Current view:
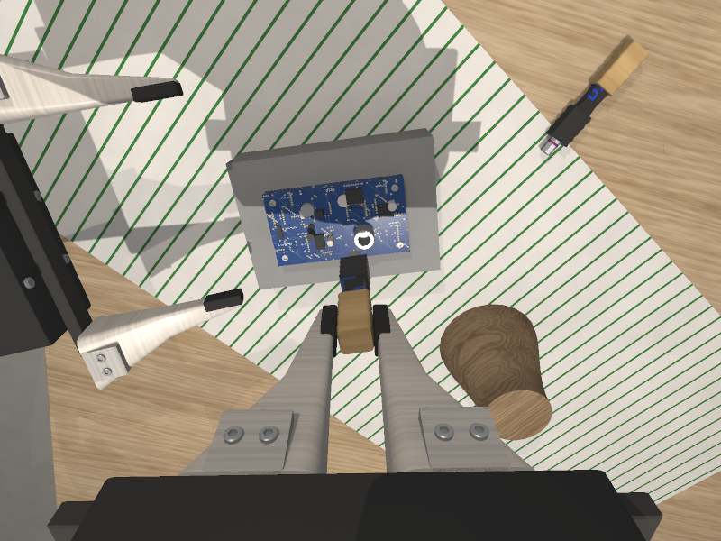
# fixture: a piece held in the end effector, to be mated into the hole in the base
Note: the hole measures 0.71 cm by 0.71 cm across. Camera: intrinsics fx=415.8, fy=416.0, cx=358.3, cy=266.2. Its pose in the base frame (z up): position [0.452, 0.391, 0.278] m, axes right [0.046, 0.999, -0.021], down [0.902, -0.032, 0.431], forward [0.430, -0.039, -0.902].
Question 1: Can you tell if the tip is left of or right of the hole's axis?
left
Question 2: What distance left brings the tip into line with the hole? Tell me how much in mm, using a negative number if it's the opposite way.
-5
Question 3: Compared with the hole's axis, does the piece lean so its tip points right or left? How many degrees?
left, 2 degrees
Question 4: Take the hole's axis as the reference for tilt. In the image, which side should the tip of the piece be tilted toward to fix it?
Right
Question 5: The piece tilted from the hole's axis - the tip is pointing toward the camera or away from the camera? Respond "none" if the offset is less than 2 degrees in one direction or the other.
none
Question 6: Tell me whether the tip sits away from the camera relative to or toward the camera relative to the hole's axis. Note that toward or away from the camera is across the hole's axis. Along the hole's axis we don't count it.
toward
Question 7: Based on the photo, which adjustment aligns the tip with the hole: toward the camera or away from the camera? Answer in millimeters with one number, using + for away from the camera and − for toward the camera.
2
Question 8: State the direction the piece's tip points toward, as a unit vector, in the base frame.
[-0.03, -0.03, -1.00]
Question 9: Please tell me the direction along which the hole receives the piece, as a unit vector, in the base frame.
[0.00, 0.00, -1.00]
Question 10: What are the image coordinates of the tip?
(354, 256)
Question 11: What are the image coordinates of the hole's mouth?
(364, 240)
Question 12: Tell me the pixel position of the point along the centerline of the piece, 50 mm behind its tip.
(355, 308)
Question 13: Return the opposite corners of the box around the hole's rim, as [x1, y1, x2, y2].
[357, 234, 370, 246]
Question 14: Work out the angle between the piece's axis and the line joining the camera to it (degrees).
26 degrees
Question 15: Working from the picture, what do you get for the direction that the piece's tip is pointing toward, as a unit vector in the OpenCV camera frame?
[-0.01, -0.46, 0.89]
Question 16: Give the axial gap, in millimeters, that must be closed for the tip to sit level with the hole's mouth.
27 mm
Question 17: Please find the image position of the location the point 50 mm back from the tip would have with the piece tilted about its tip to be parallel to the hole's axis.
(351, 305)
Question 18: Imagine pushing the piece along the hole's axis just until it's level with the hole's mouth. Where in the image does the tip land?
(356, 237)
